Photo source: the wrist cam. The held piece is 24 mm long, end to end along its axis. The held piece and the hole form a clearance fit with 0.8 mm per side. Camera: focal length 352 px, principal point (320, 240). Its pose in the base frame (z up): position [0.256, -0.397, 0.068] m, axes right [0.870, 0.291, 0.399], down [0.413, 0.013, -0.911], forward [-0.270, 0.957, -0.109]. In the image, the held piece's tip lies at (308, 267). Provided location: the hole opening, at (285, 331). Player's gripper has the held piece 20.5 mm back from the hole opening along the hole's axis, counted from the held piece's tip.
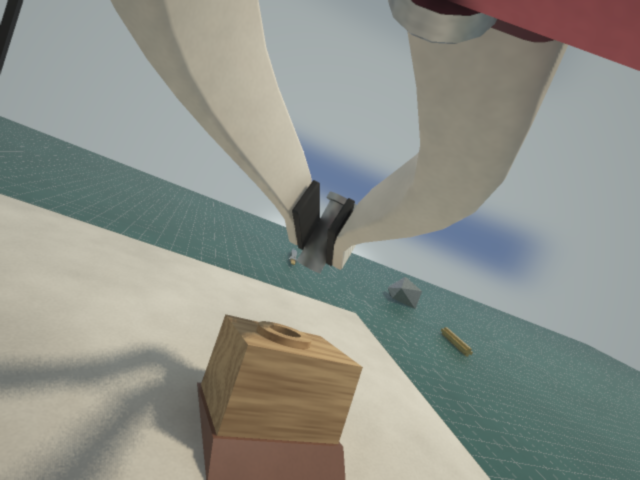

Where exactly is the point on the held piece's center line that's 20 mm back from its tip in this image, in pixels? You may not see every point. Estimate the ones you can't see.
(339, 211)

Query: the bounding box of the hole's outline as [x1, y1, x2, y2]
[269, 325, 300, 337]

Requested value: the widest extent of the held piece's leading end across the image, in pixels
26 px

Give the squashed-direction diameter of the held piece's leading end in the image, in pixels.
2 px

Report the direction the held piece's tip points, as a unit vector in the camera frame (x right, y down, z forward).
[-0.48, 0.88, 0.01]

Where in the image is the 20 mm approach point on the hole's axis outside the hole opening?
(306, 268)

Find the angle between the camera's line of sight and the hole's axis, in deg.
78 deg

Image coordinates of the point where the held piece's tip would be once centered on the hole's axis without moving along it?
(307, 266)

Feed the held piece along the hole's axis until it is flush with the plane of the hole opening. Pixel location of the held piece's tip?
(287, 329)

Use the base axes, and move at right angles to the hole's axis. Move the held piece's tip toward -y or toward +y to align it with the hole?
-y

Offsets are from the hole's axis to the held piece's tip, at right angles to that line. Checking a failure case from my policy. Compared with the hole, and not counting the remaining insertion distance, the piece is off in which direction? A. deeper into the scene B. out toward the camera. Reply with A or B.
A

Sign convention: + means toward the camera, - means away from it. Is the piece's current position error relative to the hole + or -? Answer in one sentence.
The error is -.

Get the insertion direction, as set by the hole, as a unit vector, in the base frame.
[0.13, -0.15, -0.98]

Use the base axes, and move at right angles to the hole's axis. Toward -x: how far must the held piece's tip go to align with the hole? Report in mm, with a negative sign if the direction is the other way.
-0.5

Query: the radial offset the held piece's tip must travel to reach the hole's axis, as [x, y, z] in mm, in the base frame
[0.5, -3.5, 0.6]

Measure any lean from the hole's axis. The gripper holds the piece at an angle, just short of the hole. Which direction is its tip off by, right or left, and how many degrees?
Left, 10 degrees

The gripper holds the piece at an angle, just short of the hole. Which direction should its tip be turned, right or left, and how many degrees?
Right, 10 degrees
